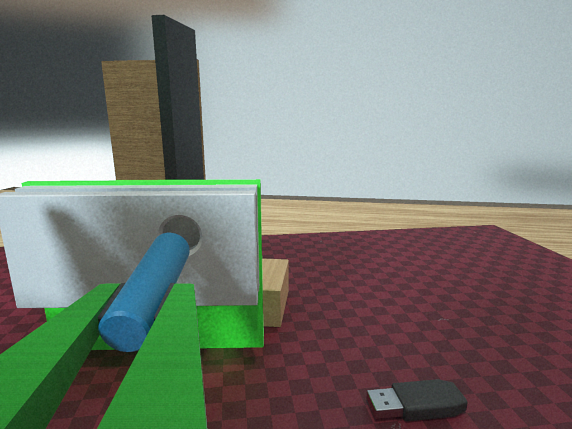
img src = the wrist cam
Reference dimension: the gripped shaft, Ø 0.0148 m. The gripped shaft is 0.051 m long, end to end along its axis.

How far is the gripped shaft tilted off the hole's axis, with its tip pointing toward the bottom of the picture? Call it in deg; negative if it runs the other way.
-8
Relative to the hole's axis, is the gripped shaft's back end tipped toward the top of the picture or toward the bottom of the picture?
down
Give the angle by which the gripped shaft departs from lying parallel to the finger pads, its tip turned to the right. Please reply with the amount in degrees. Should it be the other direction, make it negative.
0
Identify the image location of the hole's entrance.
[180, 236]
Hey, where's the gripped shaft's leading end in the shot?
[171, 248]
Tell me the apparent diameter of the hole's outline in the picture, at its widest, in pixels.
38
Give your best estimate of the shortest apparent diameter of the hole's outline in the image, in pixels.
35
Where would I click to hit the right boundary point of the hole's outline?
[199, 236]
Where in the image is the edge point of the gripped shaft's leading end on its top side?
[169, 233]
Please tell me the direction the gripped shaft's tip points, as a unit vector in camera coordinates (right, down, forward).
[0.00, -0.40, 0.92]
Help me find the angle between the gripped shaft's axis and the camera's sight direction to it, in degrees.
33
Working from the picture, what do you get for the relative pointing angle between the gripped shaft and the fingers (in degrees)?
0
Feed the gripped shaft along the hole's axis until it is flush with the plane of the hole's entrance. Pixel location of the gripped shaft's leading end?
[180, 236]
